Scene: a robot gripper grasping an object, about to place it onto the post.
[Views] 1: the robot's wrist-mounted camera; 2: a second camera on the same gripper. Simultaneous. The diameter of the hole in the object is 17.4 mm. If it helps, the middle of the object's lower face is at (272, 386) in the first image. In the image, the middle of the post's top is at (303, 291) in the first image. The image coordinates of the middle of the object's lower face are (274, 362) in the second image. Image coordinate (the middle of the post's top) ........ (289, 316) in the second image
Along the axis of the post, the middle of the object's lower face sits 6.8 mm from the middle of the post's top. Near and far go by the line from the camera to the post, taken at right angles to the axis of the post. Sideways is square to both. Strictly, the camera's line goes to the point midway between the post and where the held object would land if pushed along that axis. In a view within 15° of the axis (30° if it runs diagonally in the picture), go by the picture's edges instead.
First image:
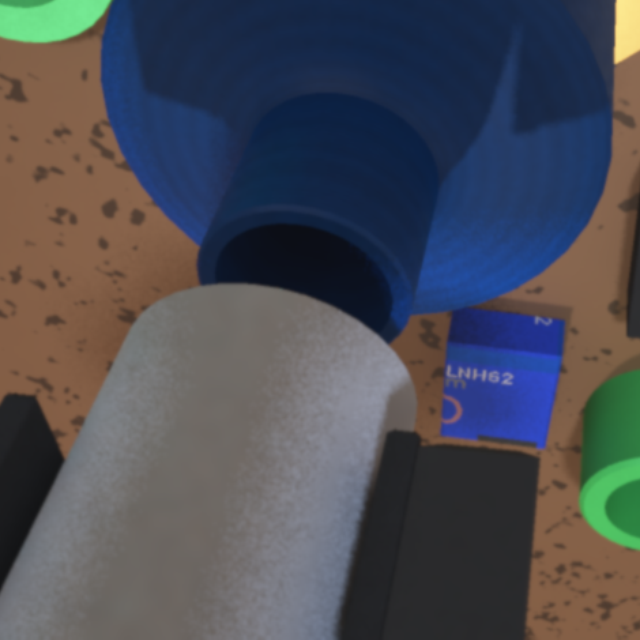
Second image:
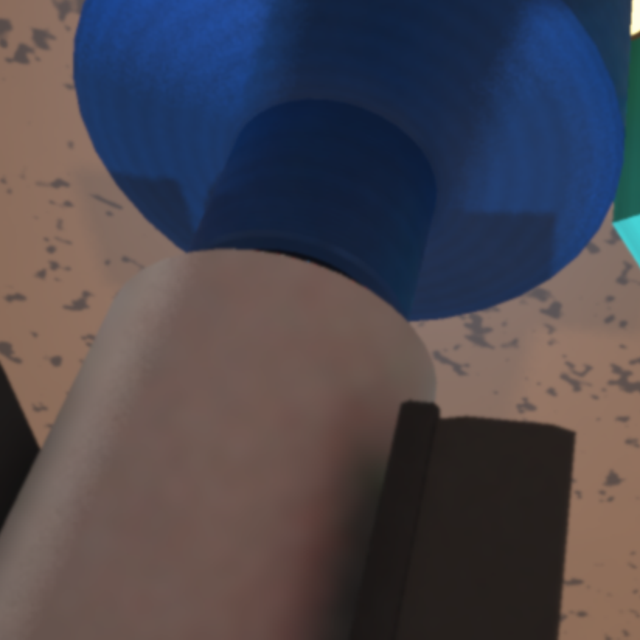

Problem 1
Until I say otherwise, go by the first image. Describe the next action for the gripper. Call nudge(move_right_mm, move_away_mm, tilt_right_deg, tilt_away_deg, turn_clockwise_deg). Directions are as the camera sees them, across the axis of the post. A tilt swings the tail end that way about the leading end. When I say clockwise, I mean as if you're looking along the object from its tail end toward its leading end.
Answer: nudge(-0.1, -3.4, 0, 0, 0)
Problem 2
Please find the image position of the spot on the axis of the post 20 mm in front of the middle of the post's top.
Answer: (227, 516)
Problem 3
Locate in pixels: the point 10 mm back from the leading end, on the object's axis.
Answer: (234, 501)
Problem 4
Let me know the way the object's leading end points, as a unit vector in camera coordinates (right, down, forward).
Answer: [0.10, -0.69, 0.72]
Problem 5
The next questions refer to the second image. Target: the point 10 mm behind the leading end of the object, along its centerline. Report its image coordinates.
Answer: (230, 494)
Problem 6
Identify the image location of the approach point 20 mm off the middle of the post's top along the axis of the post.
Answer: (206, 569)
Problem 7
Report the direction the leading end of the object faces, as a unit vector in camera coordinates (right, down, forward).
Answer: [0.10, -0.69, 0.72]
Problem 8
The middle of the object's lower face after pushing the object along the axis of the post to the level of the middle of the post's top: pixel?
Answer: (299, 287)
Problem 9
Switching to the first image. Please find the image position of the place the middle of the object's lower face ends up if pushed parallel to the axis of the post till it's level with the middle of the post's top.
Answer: (295, 319)
